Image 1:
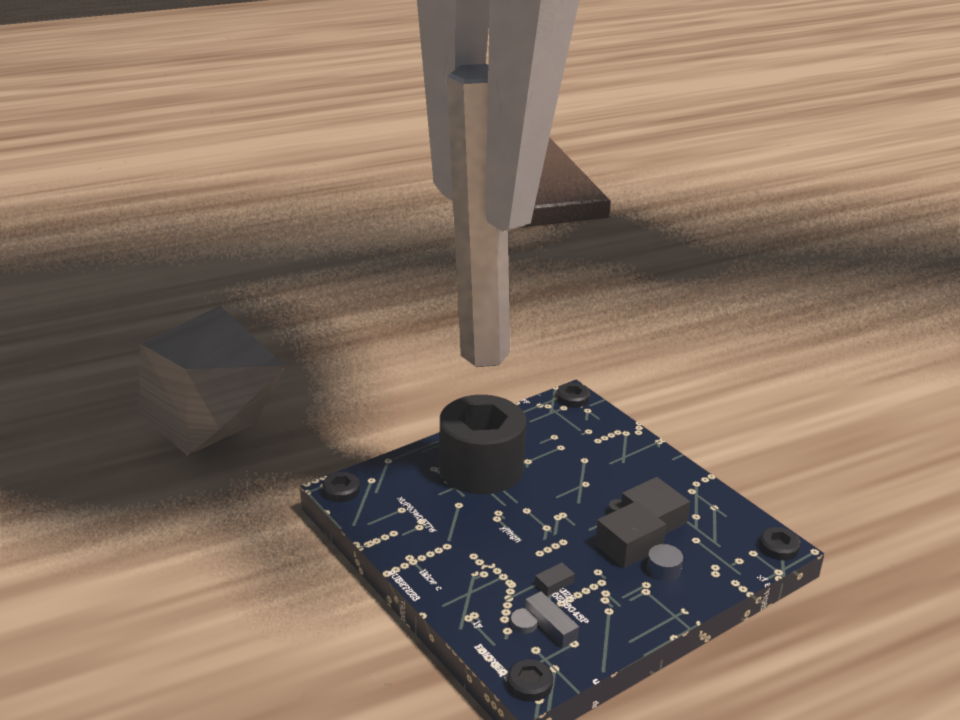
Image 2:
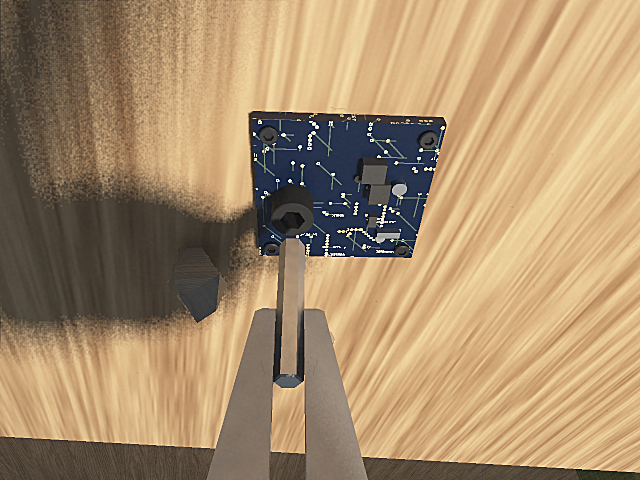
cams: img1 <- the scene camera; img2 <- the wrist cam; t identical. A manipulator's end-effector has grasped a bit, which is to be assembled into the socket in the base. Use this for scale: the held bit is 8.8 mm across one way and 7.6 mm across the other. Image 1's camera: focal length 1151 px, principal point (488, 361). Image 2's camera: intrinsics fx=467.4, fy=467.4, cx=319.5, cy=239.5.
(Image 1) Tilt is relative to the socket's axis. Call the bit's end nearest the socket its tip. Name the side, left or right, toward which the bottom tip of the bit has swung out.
right
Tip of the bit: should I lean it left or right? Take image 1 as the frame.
Left.
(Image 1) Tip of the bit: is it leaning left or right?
Right.
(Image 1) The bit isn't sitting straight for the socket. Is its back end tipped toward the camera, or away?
Toward
